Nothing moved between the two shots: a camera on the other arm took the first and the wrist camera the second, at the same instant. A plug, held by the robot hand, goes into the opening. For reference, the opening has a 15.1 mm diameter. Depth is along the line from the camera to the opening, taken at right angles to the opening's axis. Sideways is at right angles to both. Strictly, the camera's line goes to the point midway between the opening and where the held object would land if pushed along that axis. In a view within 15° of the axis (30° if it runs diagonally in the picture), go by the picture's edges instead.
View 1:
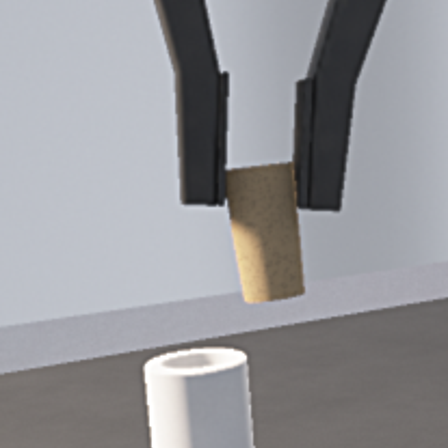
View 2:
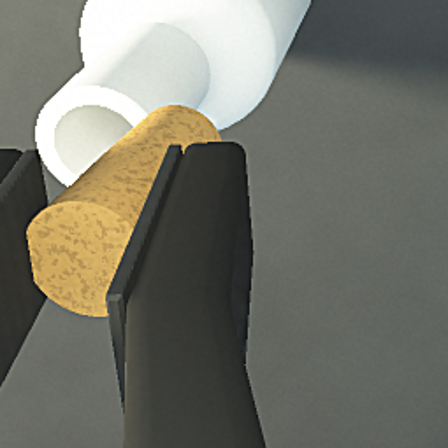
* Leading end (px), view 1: [275, 296]
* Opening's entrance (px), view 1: [196, 360]
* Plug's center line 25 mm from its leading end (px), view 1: [260, 185]
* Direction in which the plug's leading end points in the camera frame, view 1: [0.11, 0.98, 0.15]
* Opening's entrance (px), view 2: [97, 144]
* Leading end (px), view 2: [179, 145]
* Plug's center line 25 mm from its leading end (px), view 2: [104, 239]
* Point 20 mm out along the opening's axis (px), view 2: [41, 212]
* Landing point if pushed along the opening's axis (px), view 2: [201, 111]
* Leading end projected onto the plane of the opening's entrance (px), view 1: [278, 345]

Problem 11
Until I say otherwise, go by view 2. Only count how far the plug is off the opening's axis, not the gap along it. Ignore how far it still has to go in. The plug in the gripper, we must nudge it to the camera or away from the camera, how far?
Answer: Away from the camera, 16.5 mm.

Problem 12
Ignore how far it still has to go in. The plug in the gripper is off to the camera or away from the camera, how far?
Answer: To the camera, 16.5 mm.

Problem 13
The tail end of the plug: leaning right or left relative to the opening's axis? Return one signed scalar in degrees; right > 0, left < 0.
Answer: -4

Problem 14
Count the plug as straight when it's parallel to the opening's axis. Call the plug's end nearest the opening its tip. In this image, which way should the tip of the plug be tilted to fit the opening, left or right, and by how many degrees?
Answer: Left, 4 degrees

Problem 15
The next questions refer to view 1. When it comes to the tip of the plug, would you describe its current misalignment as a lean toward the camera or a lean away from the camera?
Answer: Toward

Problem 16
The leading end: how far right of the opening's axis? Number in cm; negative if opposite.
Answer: 1.82

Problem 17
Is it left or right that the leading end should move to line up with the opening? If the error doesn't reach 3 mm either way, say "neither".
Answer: Left
